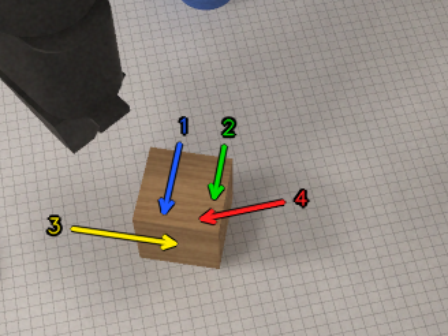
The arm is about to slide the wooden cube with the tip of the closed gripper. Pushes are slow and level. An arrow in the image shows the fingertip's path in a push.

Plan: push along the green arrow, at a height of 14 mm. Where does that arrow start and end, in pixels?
From [224, 146] to [214, 197]

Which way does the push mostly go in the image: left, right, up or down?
down

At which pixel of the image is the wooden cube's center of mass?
[185, 209]

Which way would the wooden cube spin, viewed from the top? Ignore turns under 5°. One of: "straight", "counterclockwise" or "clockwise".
clockwise
